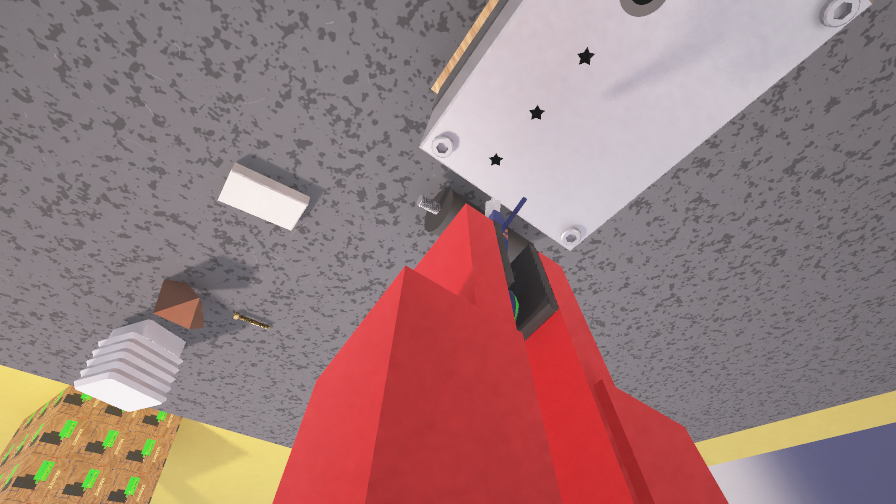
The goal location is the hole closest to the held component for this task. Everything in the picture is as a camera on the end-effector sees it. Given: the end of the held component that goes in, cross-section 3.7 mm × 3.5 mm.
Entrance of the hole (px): (495, 160)
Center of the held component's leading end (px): (493, 202)
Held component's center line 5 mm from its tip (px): (492, 213)
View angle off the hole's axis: 26 degrees
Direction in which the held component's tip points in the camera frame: [0.11, -0.63, 0.77]
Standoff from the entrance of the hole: 27.5 mm
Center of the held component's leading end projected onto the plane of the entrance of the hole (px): (495, 154)
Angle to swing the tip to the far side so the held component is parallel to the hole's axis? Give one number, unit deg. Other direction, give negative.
0
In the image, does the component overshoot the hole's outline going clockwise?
No.
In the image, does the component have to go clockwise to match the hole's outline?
Yes.
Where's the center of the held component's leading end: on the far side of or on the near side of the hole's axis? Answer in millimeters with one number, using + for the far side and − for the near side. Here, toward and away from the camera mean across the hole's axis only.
-1.7
